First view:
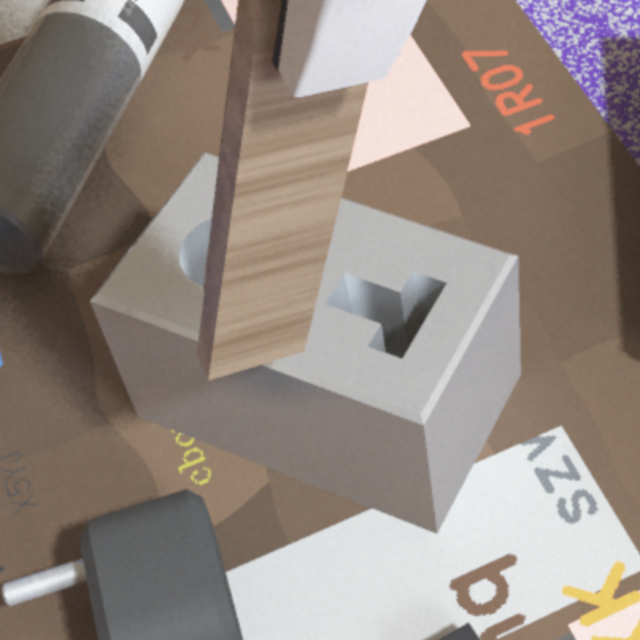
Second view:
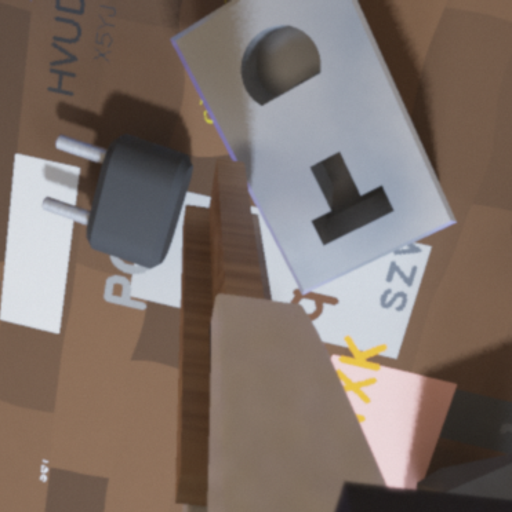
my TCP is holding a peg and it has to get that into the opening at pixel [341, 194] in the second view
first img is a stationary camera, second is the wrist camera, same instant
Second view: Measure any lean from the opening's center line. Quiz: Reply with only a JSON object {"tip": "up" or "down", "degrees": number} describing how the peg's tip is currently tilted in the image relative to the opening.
{"tip": "up", "degrees": 11.4}

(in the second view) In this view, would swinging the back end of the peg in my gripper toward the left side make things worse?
No

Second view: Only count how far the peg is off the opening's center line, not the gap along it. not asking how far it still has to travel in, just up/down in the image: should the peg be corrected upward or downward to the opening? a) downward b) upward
a

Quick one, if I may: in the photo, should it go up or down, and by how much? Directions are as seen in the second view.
Down, 1.3 mm

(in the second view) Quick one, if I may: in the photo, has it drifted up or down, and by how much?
Up, 1.3 mm

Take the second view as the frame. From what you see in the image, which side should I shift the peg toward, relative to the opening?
The right

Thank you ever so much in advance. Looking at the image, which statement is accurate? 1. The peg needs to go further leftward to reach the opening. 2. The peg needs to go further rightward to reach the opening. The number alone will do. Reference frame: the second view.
2

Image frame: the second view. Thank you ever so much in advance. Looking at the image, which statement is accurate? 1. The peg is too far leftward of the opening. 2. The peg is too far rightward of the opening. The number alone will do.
1

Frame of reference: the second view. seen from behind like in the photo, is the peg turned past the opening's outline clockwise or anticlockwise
clockwise
